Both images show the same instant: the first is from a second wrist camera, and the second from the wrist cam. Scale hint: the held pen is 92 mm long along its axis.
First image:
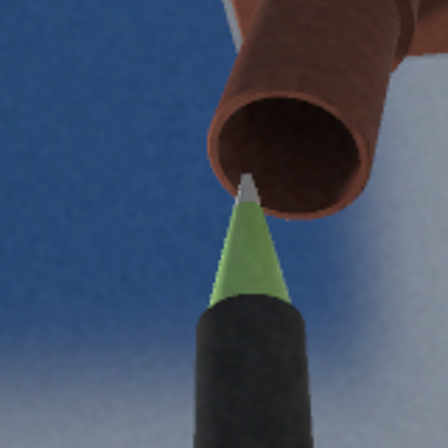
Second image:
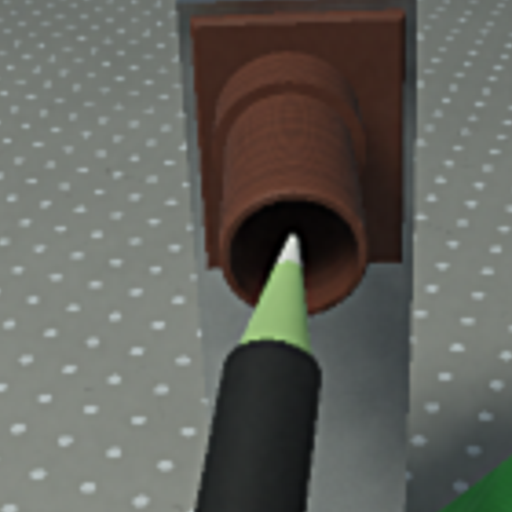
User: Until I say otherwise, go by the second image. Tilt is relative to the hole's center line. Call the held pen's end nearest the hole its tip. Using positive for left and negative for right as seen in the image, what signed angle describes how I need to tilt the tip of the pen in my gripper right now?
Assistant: 7°
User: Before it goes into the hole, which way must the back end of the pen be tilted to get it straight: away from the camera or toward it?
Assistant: The back end must be tilted 11° toward the camera.
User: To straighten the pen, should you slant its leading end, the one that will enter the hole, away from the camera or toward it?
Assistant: away
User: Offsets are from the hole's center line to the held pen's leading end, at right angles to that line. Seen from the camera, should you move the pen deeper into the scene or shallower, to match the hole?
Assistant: Deeper
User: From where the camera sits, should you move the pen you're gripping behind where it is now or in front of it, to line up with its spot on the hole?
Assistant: Behind
